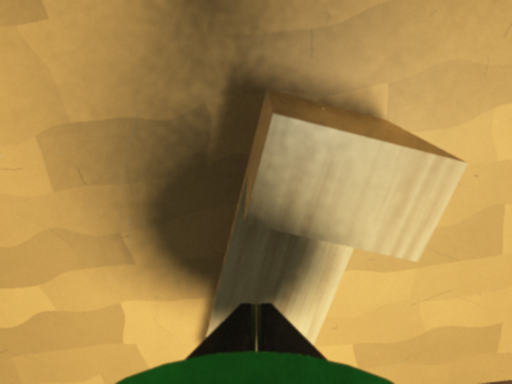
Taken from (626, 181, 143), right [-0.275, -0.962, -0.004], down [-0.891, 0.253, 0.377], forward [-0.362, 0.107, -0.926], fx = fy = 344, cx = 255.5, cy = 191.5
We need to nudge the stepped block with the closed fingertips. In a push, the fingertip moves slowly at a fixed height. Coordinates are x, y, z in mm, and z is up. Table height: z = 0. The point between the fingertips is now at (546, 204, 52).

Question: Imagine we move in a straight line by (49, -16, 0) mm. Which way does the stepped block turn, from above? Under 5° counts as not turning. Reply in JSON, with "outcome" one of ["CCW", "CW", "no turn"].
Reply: {"outcome": "CW"}

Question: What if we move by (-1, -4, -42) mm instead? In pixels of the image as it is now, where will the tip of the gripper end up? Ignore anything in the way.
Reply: (264, 251)

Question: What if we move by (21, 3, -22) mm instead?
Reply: (233, 235)

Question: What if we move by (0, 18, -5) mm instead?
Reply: (206, 320)

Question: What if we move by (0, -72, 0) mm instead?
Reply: (475, 269)

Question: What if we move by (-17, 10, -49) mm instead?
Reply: (246, 277)

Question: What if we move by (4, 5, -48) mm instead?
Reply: (244, 239)
